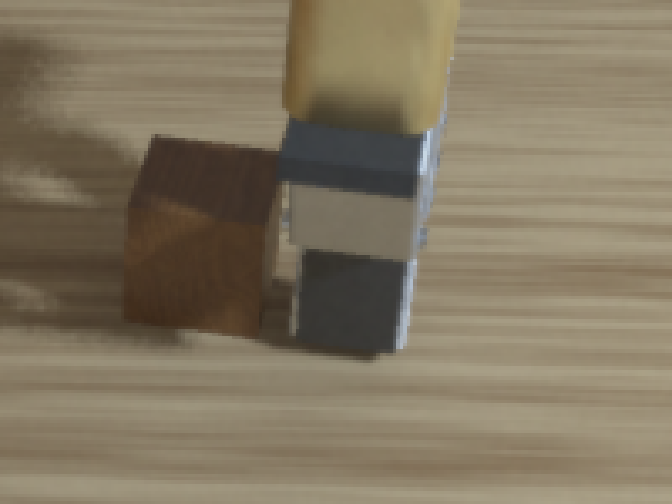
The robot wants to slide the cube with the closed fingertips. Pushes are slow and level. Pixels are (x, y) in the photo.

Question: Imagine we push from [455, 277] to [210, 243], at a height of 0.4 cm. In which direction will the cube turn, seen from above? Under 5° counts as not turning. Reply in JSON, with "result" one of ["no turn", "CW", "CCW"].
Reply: {"result": "CCW"}
